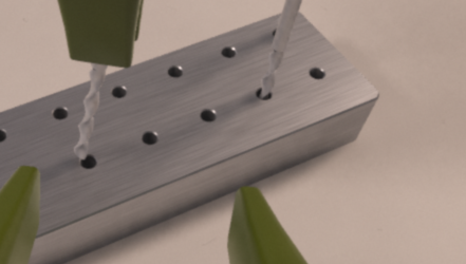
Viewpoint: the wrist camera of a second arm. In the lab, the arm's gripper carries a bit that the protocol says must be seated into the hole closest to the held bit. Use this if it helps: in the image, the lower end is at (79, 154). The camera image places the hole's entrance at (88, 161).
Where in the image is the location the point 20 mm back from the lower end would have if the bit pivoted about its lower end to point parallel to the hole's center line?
(78, 111)

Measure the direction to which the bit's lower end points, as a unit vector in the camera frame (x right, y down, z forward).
[-0.13, 0.61, 0.79]

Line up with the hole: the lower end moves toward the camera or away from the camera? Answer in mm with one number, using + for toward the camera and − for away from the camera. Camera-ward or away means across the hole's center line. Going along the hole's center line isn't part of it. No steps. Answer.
1.1

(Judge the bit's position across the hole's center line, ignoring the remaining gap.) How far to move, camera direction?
1.1 mm toward the camera.

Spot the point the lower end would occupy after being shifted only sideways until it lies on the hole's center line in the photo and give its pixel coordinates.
(88, 157)

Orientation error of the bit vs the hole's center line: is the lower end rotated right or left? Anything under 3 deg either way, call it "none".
left

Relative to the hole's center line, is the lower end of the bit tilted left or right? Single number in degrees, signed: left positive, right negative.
8

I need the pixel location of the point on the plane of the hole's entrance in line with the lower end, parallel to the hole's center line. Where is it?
(79, 158)

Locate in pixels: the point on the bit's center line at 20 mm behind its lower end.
(89, 111)

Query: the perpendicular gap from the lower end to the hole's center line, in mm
2.8
